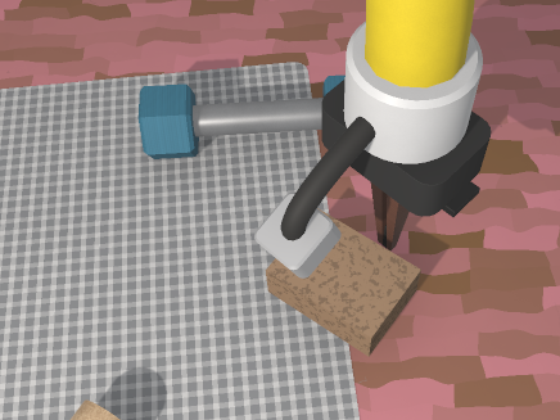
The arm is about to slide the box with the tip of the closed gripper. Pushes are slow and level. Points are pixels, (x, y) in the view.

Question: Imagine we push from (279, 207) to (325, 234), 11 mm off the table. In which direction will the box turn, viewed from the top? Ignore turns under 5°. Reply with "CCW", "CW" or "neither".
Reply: CW
